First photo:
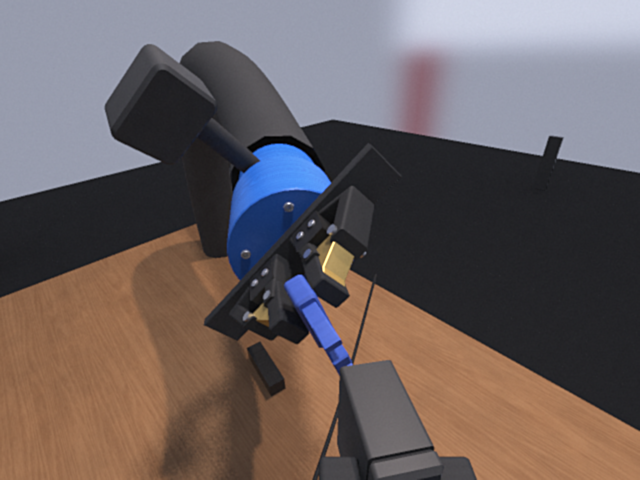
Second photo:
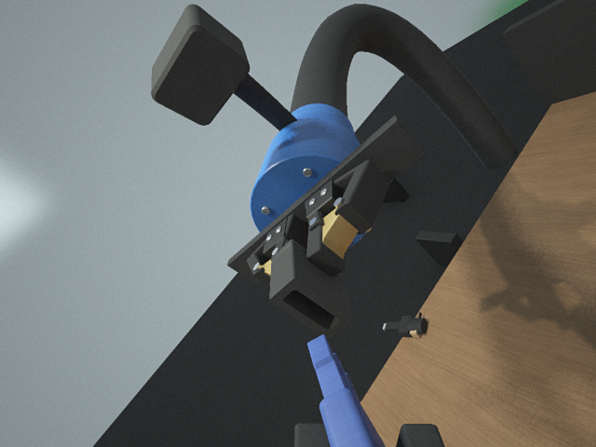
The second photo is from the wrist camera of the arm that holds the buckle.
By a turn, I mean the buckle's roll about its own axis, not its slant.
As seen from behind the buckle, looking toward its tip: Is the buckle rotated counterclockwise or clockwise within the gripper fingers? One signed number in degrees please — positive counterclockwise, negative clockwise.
+26
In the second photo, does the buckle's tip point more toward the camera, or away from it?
away
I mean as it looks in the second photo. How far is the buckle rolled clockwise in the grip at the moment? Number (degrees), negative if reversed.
-26
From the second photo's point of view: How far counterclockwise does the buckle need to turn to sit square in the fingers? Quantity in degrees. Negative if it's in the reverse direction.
-26
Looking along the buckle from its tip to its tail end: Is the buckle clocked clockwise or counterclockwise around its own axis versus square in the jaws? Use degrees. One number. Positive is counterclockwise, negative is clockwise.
-26
